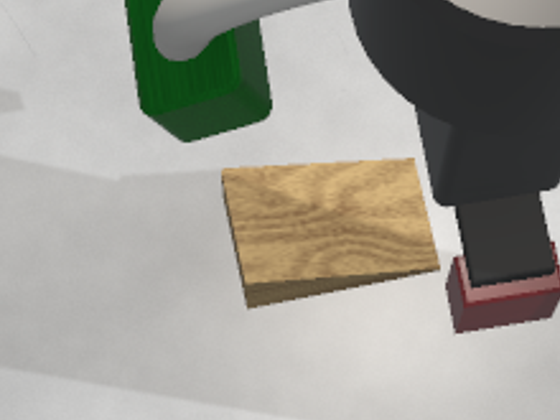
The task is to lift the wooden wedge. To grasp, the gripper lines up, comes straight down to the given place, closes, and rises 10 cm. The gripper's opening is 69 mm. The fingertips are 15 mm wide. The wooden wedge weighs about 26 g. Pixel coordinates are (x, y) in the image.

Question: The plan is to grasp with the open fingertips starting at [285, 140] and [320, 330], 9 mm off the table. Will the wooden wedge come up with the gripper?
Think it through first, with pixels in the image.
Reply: Way in: clear.
The fingers overlap it by 13 mm from their tips.
Width at the pads: 40 mm
Once gripped, the pads press on it head-on.
Weight: about 26 g
Center of mass: [305, 230], 1 mm horizontally from the middle of where it's gripped
The pads can hold that.
Answer: Yes.
